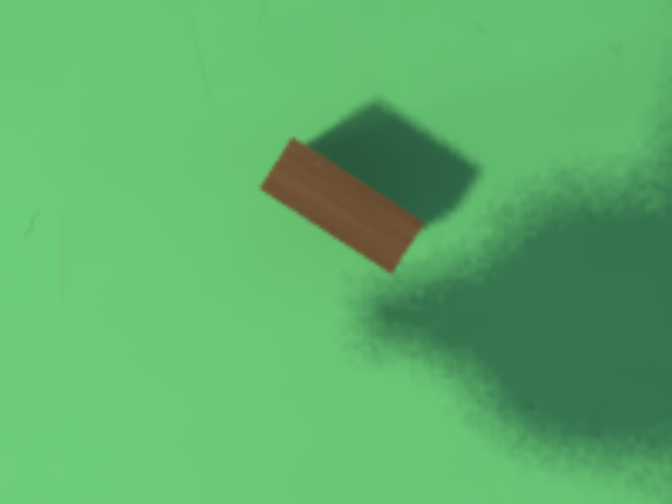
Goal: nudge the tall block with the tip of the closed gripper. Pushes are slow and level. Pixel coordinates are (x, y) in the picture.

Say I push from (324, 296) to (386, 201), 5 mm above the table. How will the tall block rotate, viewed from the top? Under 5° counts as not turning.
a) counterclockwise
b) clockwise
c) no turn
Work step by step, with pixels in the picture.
In the picture, it goes mostly up.
The center of mass is at (339, 203).
The push's line passes right of the center of mass.
Pushing up, right of the center of mass, turns it counterclockwise.
Answer: a
